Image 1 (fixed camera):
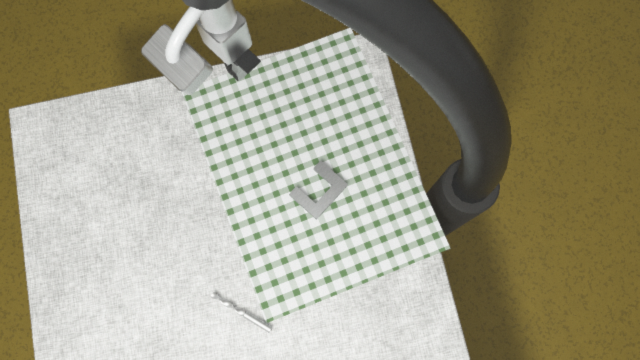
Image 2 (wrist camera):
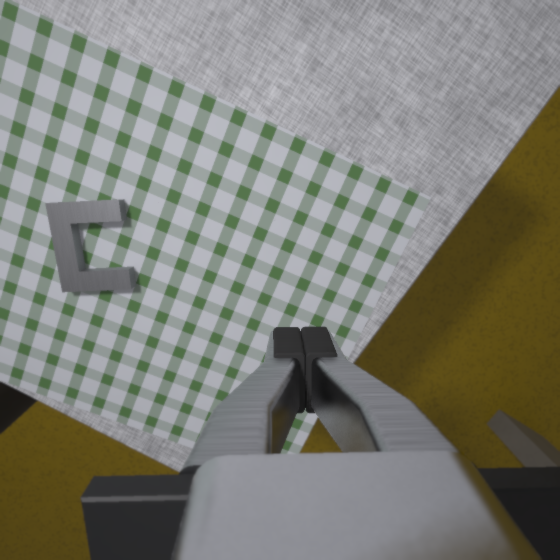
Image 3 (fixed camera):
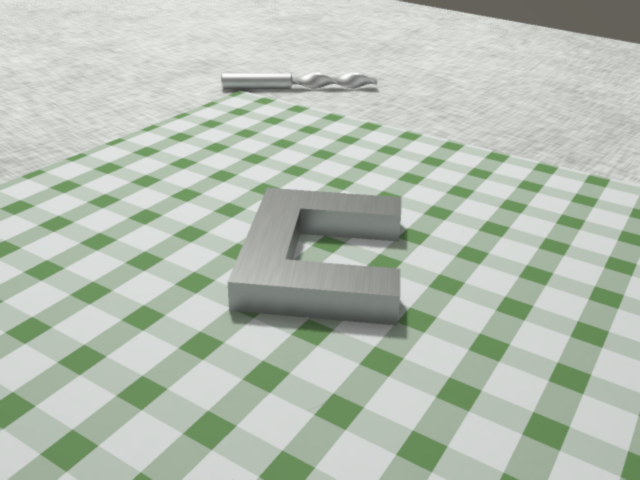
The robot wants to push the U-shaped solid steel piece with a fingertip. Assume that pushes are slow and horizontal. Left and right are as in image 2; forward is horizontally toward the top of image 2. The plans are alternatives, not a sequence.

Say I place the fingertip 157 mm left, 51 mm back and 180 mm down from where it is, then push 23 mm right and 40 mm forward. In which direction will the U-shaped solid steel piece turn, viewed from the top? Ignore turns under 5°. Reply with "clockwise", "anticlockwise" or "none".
anticlockwise

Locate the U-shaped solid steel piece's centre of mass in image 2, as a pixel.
(86, 246)

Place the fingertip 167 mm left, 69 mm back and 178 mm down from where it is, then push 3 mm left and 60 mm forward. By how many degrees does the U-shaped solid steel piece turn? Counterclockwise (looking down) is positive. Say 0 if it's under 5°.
0

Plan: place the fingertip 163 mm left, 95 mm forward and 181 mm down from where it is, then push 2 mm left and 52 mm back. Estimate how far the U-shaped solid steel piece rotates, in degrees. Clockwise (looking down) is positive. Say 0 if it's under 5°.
0

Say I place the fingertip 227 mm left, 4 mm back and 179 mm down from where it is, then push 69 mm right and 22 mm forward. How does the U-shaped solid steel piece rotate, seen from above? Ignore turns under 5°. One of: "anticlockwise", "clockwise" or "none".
none
